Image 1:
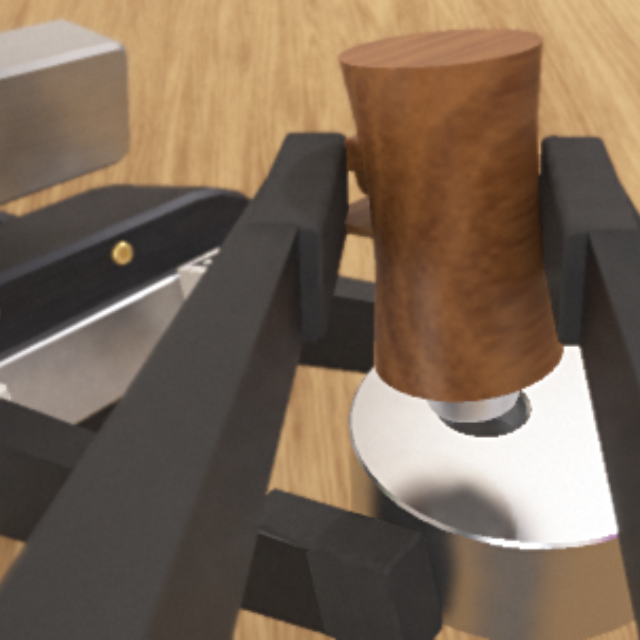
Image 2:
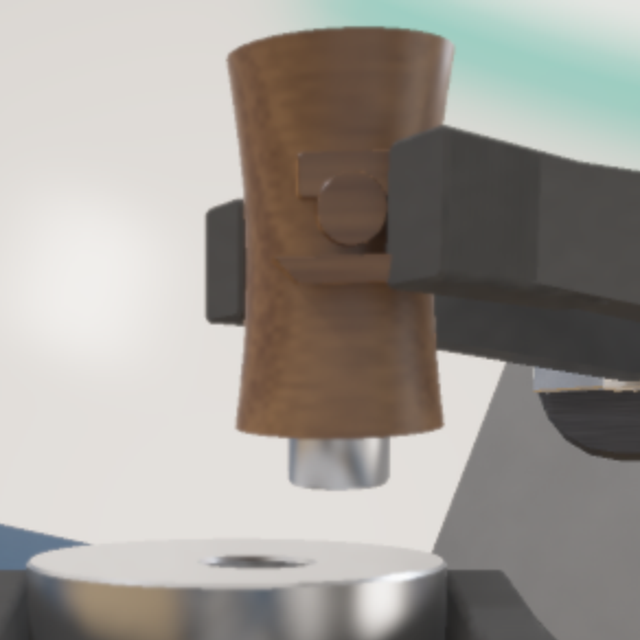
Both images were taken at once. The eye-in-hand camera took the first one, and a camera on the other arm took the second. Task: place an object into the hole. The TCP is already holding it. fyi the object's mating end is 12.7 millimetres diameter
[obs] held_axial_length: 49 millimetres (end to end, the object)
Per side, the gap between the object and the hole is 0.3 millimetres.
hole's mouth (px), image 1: (483, 405)
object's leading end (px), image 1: (472, 397)
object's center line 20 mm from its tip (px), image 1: (460, 261)
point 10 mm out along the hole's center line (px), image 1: (485, 348)
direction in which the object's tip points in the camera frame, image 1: [0.09, 0.97, 0.23]
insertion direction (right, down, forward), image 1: [-0.02, 0.94, 0.33]
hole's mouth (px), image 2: (257, 561)
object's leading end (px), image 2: (338, 481)
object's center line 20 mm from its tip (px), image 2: (338, 317)
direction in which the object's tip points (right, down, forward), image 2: [0.02, 0.97, 0.25]
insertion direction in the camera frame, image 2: [0.00, 0.99, 0.10]
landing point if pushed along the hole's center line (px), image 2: (337, 557)
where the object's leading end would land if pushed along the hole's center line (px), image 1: (471, 455)

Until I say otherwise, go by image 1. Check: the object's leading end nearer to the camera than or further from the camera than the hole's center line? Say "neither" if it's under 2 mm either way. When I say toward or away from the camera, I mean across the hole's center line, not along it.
nearer

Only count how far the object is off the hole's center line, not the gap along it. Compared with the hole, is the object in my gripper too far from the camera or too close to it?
It's too close to the camera.

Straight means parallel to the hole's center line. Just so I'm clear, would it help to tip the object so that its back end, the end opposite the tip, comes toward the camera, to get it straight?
Yes

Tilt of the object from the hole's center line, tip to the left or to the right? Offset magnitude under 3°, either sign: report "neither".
right

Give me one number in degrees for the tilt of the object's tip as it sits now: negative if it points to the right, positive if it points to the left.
-6.3°

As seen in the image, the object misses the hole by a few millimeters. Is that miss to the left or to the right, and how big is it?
To the left, 1.5 mm

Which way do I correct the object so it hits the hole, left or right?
right

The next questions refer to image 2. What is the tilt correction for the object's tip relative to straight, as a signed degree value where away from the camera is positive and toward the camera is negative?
-8.4°
